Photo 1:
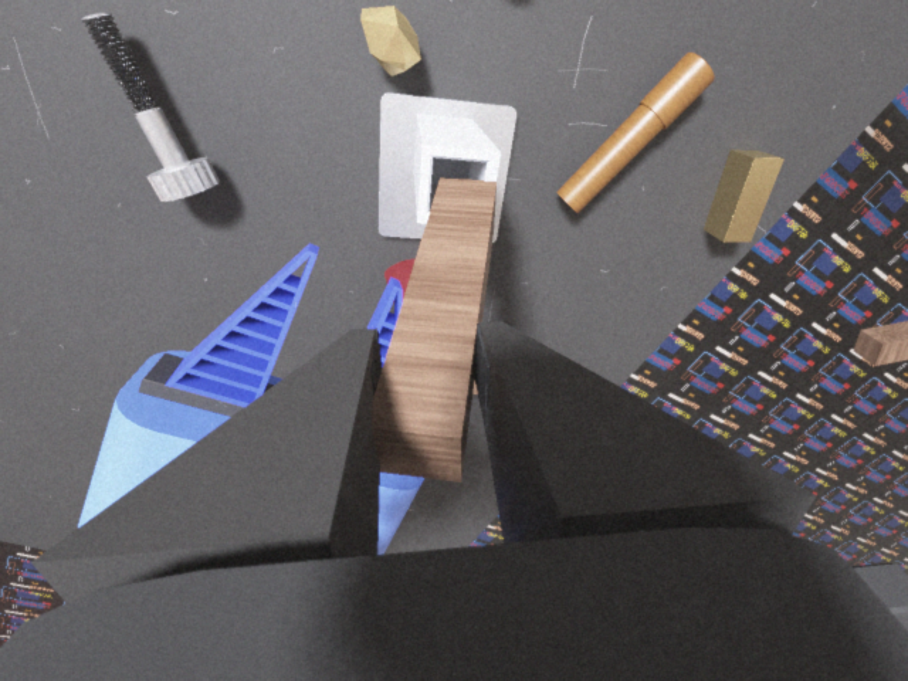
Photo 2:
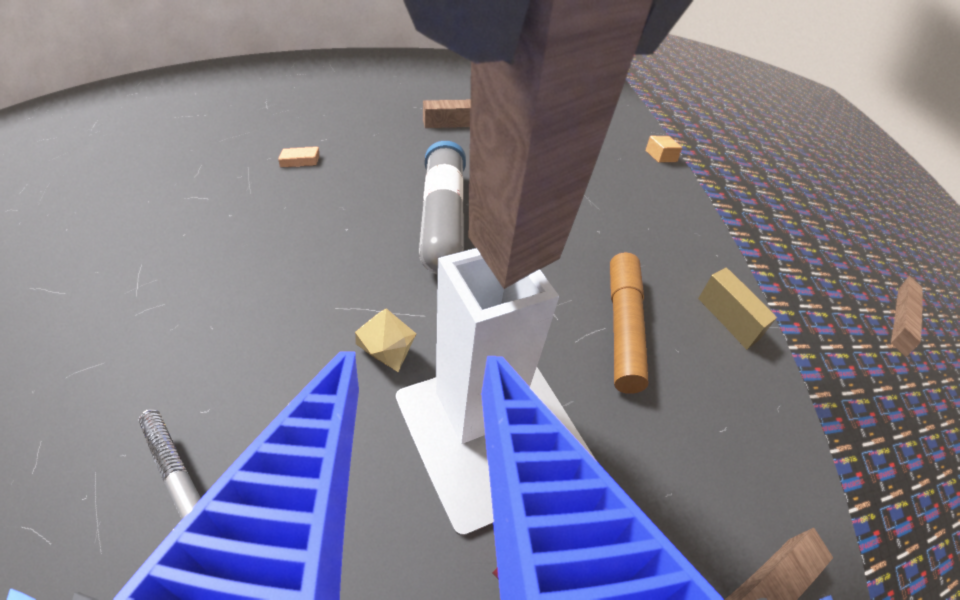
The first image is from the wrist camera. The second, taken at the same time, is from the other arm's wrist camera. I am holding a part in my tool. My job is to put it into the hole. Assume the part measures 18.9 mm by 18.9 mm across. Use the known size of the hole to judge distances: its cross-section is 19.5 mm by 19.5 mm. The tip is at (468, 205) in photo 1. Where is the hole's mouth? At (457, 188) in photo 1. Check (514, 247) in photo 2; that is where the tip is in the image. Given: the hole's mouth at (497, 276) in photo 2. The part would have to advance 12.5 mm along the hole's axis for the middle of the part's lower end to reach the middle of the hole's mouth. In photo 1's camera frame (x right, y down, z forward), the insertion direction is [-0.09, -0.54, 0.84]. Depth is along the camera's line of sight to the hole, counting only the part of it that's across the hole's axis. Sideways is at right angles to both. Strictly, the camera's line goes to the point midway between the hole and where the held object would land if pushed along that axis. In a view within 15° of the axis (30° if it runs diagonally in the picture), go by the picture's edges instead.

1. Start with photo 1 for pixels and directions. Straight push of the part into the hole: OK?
No. Tilt the part's back end 17° right and 10° closer to the camera, pivoting on its tip. Turn it 7° clockwise, as seen from its back end. Shift the part 1.4 mm left and 3.0 mm closer to the camera. Then guide it straight in.
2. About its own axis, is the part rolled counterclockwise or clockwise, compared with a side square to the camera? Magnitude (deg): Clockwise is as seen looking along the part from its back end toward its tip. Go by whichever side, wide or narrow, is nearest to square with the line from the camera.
counterclockwise, 10°
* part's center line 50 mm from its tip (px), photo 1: (447, 303)
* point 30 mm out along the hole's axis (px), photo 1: (466, 214)
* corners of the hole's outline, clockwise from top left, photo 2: (455, 263), (510, 249), (541, 290), (482, 308)
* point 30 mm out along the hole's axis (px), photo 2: (510, 195)
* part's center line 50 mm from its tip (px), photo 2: (537, 121)
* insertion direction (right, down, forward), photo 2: [-0.08, 0.67, 0.74]
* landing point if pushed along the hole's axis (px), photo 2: (508, 278)
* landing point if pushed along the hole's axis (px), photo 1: (464, 194)
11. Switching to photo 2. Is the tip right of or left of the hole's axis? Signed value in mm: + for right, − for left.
3.3
